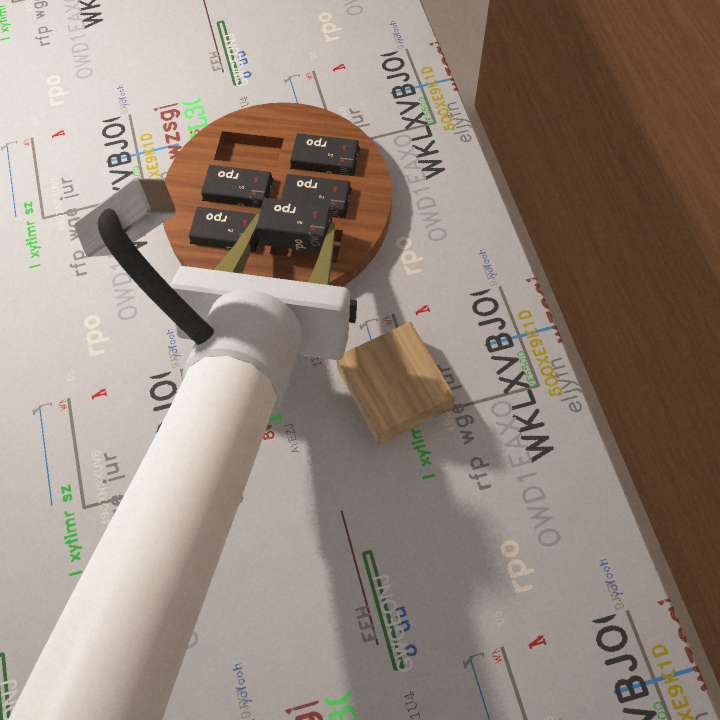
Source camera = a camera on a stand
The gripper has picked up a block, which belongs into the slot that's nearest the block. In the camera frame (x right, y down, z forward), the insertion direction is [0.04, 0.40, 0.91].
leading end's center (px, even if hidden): (296, 234)
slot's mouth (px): (306, 242)
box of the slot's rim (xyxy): [269, 222, 343, 262]
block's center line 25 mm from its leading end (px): (293, 216)
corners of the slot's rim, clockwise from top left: (277, 222), (343, 230), (336, 262), (269, 254)
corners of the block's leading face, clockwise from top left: (268, 216), (331, 224), (325, 252), (261, 244)
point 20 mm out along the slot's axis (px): (304, 228)
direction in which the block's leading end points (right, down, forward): [0.04, 0.40, 0.91]
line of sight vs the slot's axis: 32°
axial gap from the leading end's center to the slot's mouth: 9.6 mm
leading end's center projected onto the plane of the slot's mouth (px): (297, 240)
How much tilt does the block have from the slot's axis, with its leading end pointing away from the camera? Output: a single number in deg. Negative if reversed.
0
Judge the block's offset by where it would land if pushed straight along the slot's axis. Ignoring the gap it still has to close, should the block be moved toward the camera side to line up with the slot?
Yes
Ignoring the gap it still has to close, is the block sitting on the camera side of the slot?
No
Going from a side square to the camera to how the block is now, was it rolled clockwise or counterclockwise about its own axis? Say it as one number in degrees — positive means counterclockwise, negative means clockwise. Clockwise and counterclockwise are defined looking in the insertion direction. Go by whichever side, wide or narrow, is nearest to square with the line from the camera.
-20
